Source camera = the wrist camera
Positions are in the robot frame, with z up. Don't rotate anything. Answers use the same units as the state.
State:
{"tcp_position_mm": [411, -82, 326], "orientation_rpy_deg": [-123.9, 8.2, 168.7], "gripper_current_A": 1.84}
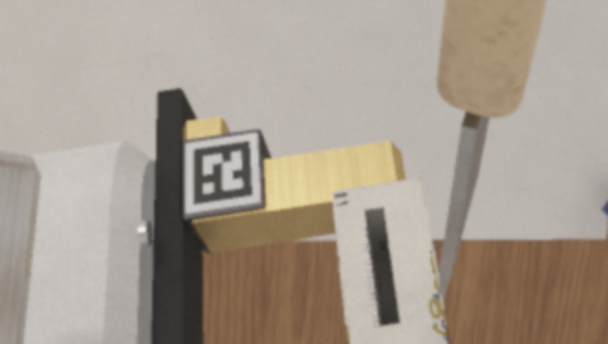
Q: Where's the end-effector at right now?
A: [411, -82, 326]
